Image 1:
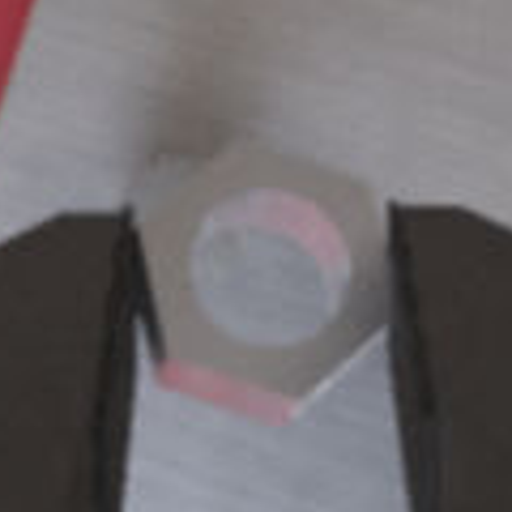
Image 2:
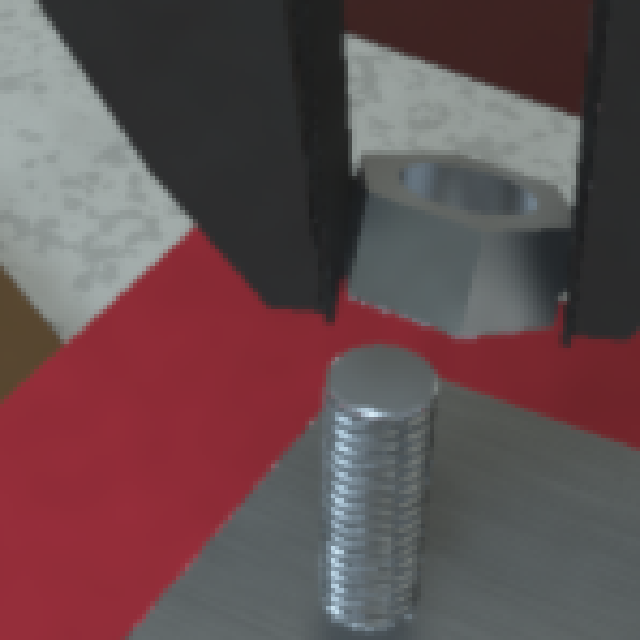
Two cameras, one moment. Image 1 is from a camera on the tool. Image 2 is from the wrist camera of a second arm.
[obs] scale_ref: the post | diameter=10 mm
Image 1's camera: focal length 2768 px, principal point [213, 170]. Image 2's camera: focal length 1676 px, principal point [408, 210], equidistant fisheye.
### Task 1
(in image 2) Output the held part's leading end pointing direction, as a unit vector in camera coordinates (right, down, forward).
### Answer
[-0.20, 0.93, 0.32]
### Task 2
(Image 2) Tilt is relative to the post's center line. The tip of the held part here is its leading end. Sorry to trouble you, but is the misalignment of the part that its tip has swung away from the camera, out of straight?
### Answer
No
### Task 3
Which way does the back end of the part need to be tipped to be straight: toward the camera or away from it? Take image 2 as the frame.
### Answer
The back end needs to be tipped toward the camera.
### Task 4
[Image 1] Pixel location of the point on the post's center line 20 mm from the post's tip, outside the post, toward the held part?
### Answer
[182, 222]
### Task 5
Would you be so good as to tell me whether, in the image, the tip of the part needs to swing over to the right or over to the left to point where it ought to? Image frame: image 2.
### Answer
It needs to swing 7° over to the right.
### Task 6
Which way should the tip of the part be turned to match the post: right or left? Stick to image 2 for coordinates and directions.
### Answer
Right
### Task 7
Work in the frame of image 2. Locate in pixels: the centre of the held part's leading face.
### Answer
[444, 290]
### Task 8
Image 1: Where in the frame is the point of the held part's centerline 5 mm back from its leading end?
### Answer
[262, 281]
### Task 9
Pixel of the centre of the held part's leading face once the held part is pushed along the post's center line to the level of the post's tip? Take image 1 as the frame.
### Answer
[245, 295]
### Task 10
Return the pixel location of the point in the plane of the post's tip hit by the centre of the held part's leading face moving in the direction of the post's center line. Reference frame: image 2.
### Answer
[431, 426]
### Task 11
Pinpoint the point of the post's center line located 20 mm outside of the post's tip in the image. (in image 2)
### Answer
[396, 181]
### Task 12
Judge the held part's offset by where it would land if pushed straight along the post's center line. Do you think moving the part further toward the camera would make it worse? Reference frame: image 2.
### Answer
Yes
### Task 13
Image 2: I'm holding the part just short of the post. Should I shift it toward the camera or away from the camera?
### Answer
I should shift it away from the camera.
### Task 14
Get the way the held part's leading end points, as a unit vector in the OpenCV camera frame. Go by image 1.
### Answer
[-0.12, 0.30, 0.95]
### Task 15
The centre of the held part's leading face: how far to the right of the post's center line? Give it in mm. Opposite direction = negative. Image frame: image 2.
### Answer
4.5
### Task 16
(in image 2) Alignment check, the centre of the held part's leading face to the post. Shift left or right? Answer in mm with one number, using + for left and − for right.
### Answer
4.5
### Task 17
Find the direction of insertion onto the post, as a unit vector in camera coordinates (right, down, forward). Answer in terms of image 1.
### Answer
[-0.02, 0.02, 1.00]
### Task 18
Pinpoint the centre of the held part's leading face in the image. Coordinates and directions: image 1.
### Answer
[252, 300]
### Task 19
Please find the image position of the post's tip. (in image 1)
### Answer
[179, 223]
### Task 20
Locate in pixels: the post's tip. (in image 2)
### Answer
[382, 377]
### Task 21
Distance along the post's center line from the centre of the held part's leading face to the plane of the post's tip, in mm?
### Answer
14.1 mm
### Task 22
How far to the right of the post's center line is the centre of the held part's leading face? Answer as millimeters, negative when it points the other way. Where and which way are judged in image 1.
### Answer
4.9
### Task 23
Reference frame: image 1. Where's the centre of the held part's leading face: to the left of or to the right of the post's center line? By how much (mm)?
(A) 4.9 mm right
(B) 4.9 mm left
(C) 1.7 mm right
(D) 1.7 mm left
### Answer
A
